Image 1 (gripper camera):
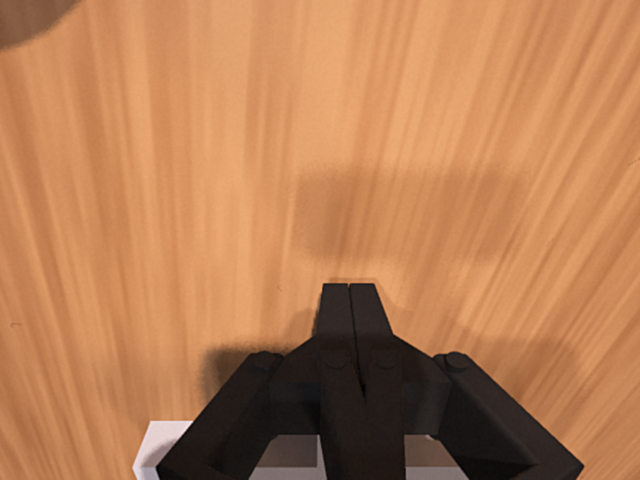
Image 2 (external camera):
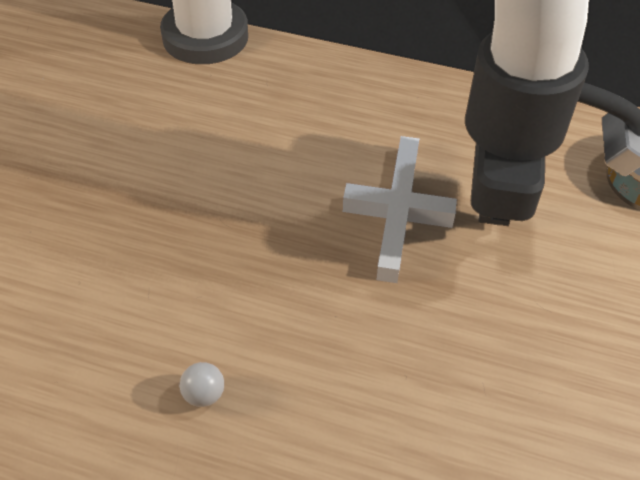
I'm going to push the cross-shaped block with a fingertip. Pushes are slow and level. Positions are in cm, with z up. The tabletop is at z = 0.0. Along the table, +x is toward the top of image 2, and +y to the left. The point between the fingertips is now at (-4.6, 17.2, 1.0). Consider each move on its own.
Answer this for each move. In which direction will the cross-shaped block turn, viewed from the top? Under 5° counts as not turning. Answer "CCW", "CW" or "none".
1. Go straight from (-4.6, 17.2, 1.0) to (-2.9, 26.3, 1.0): none
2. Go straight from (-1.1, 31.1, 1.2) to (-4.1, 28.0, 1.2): CCW
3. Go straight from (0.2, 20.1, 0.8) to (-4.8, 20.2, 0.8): CW
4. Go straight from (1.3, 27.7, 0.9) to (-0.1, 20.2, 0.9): CW
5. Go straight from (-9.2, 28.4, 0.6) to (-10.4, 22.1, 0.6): CCW
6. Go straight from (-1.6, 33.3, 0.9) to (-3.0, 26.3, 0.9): none
